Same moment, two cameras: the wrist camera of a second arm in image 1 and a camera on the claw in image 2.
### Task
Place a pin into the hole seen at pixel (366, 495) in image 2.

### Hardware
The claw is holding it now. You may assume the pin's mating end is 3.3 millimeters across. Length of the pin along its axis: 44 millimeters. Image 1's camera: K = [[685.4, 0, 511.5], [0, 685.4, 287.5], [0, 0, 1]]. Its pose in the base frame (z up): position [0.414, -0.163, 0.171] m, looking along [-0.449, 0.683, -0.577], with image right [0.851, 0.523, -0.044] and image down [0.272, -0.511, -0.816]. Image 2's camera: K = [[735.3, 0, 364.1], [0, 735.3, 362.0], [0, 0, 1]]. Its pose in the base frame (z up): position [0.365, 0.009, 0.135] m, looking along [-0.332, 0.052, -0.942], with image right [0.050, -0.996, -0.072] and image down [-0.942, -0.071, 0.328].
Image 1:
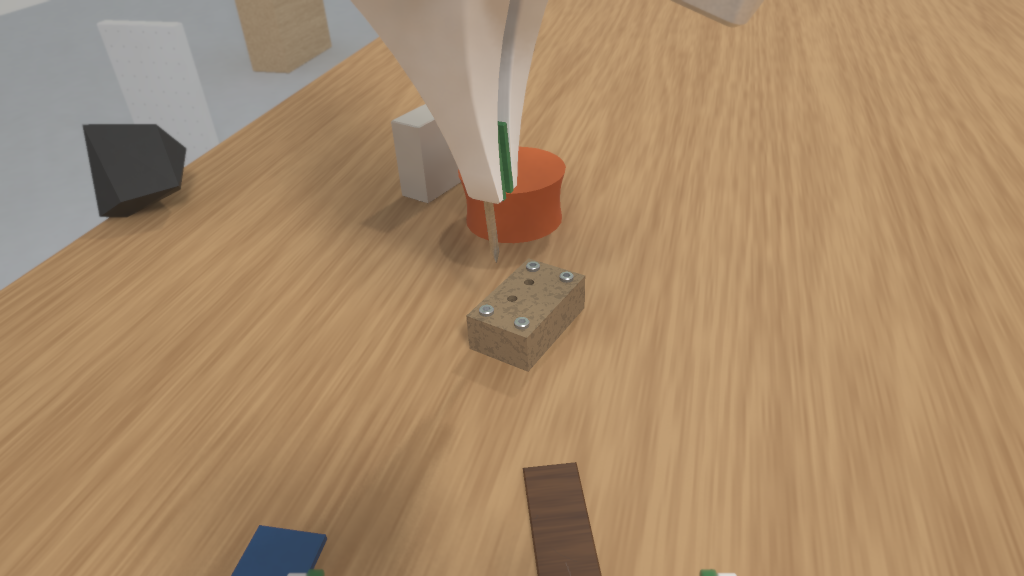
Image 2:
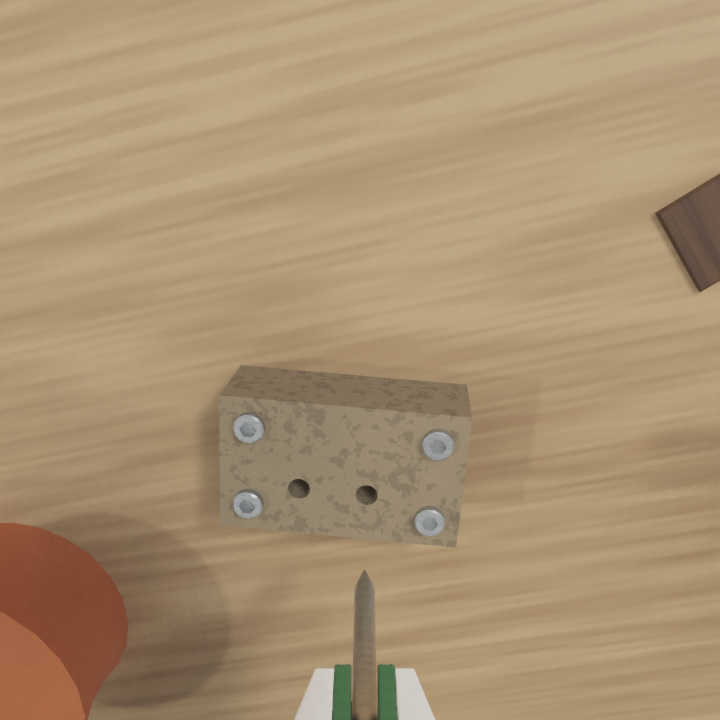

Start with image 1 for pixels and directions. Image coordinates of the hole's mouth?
(512, 298)
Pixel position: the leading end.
(496, 262)
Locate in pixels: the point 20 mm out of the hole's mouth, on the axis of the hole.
(509, 254)
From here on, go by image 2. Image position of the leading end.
(364, 571)
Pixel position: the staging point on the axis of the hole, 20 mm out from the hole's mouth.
(357, 558)
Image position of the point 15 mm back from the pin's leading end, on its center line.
(364, 633)
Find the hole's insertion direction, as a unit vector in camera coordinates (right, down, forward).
[0.07, -0.33, 0.94]
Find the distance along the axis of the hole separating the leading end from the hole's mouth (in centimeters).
1.5
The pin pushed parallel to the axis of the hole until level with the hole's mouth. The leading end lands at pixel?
(370, 521)
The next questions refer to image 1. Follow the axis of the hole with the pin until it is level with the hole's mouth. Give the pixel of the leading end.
(498, 296)
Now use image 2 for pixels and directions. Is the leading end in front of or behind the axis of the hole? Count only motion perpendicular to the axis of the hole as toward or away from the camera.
Behind
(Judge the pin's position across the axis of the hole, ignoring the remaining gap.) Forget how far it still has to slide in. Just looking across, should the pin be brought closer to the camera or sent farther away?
closer
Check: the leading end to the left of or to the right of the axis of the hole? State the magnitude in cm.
0.1 cm right
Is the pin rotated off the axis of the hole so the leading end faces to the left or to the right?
Left
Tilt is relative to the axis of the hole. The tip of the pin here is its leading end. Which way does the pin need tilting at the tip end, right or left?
Right
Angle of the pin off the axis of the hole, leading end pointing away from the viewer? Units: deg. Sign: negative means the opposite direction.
0
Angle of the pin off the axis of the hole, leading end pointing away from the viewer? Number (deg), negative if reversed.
0
